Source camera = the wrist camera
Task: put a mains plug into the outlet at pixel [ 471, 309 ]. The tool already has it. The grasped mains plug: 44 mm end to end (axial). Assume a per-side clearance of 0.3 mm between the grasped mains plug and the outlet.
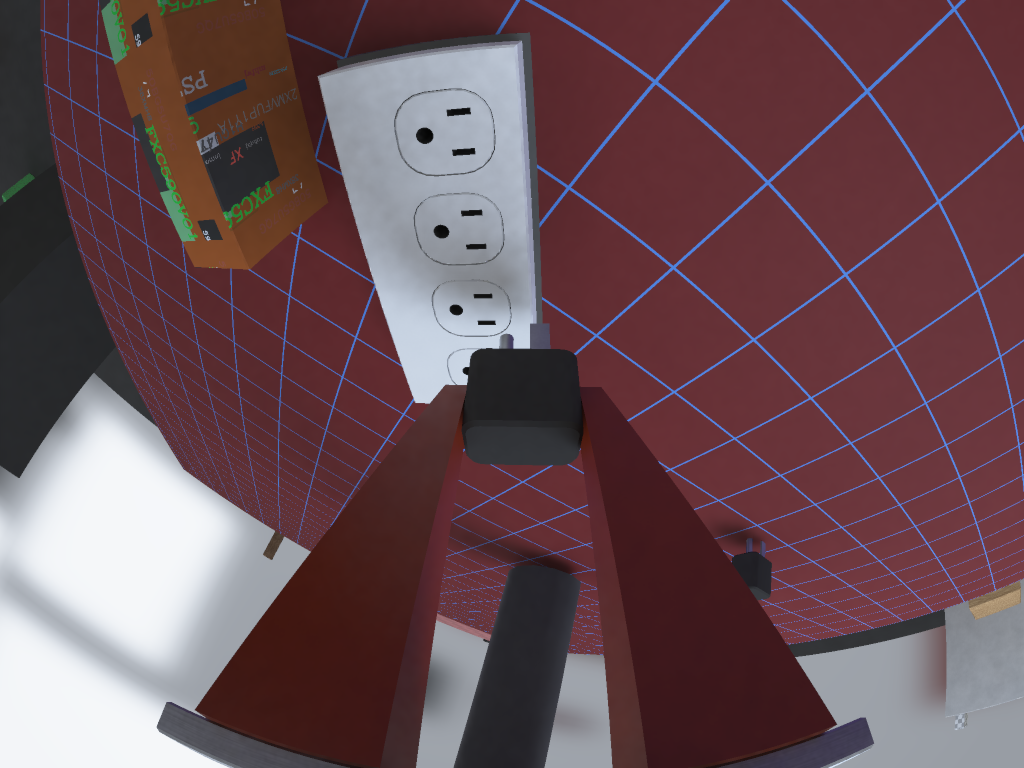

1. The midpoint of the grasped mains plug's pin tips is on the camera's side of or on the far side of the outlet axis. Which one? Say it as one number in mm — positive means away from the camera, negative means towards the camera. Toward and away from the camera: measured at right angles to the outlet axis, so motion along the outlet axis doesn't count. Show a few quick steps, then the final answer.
Tip at (524, 337), outlet at (471, 309)
Gap along the axis ≈ 15.5 mm
Pushed straight in, it lands at (526, 309)
Its miss has a component of 9.4 px towards the camera
Scale that way ≈ 2.08 px/mm
Offset = 9.4 / 2.08 = 4.5 mm
So: -4.5

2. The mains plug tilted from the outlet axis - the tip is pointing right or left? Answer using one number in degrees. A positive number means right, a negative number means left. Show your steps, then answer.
Tip at (524, 337)
30 mm back along its center line: (522, 408)
If it were straight, that would be at (517, 406)
The difference has a component of 6.1 px right
At about 3.37 px/mm, that's 6.1 / 3.37 = 1.8 mm
Its rear end leans asin(1.8 / 30) = 3° that way, so its tip points left
So: -3
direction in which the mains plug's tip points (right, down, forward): [0.03, -0.77, 0.64]
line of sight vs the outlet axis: 40°
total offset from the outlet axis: 20.7 mm
